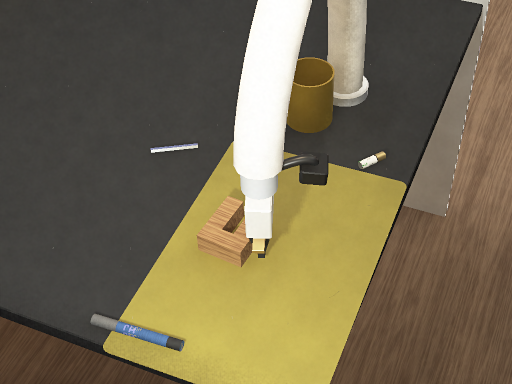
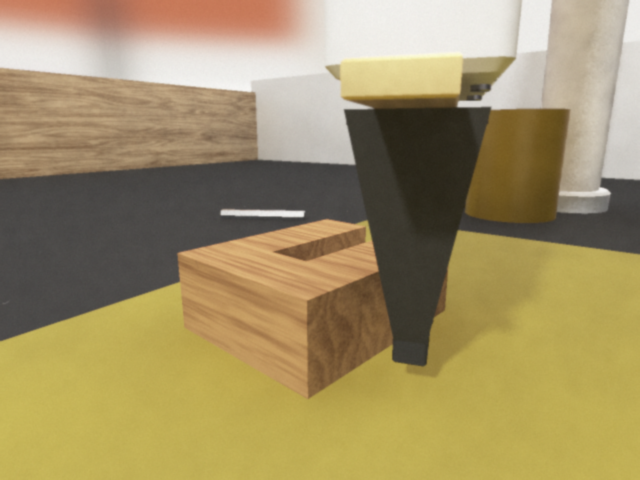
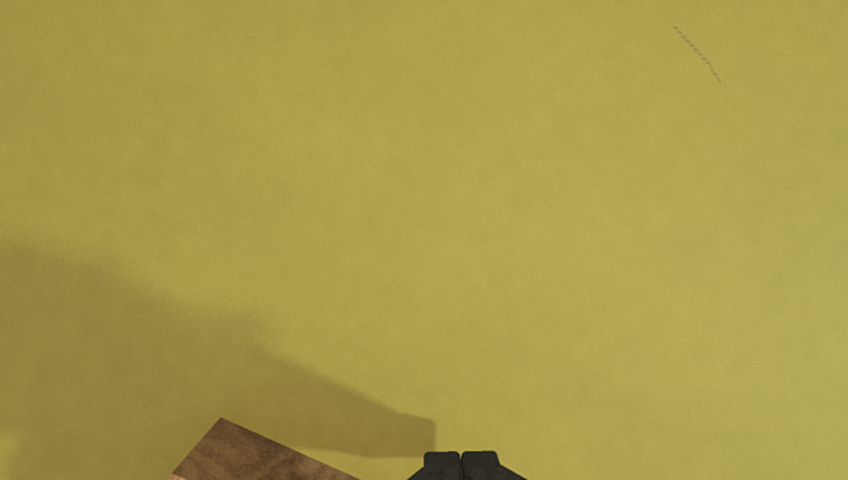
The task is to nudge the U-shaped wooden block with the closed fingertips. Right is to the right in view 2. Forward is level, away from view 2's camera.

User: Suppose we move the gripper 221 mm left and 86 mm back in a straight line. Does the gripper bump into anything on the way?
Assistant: Yes.
